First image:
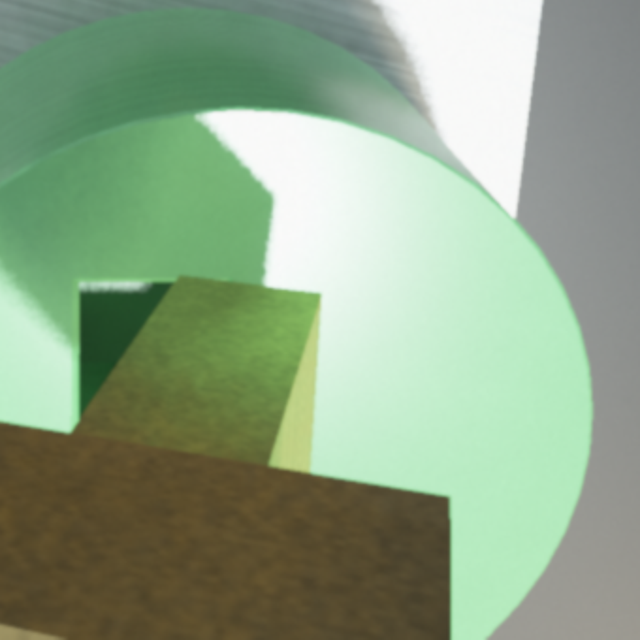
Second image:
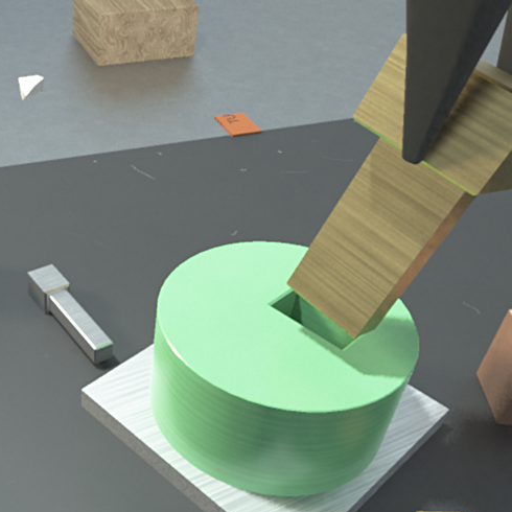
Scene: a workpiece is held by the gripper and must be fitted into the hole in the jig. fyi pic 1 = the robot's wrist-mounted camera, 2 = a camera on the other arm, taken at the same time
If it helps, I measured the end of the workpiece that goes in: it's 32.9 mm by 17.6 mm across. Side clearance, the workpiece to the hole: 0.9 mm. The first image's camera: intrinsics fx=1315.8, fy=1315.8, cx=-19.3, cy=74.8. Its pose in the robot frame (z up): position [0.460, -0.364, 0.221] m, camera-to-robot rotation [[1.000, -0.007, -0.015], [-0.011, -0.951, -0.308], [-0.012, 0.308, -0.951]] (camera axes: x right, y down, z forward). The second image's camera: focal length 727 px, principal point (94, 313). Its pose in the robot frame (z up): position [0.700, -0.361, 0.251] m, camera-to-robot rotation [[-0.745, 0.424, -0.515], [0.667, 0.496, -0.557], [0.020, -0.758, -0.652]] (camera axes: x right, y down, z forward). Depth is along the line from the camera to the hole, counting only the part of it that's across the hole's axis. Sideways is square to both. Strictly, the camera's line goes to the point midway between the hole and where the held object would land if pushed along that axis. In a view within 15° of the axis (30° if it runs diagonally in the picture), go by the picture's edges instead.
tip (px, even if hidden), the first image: (243, 406)
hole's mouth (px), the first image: (148, 398)
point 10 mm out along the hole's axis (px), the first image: (156, 439)
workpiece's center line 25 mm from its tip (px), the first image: (210, 491)
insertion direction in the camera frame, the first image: [0.01, -0.31, 0.95]
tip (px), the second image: (329, 307)
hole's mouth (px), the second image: (319, 315)
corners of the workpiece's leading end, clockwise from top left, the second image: (287, 285), (307, 280), (370, 330), (352, 338)
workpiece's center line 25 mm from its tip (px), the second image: (366, 254)
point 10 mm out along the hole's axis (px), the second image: (325, 296)
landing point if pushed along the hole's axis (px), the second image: (320, 336)
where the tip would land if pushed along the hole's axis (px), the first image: (224, 349)
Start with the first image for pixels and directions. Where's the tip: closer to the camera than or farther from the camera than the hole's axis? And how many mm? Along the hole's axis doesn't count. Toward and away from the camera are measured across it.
4.8 mm closer
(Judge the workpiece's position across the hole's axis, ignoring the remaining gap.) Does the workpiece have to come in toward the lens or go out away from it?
out
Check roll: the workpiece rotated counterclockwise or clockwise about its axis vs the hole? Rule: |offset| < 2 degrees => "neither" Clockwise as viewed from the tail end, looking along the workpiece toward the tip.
neither
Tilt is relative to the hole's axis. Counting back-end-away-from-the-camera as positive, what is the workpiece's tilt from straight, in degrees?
-14 degrees
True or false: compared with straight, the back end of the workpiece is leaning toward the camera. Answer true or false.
true
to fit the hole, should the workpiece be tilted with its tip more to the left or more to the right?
left
